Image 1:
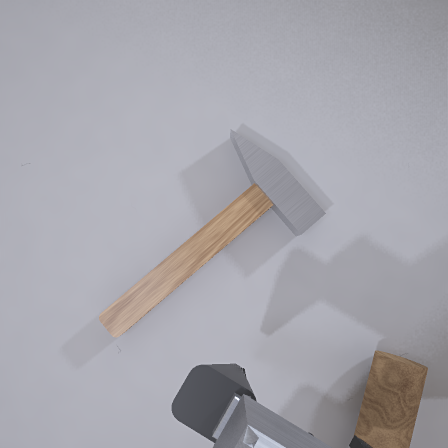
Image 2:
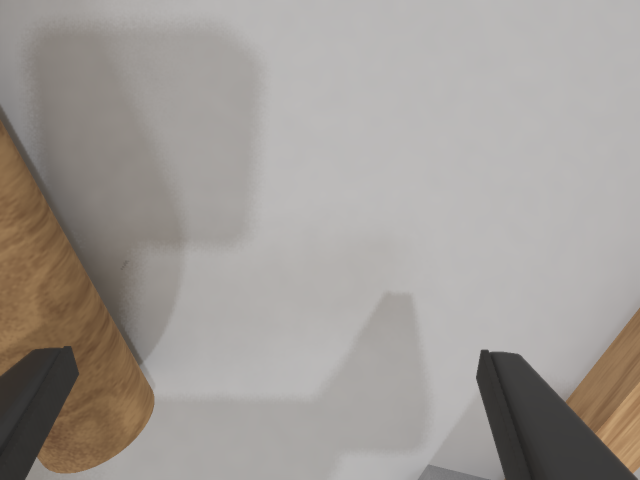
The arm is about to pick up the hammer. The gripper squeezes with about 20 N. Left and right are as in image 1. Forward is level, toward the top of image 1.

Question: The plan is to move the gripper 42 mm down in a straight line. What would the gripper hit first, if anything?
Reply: Nothing
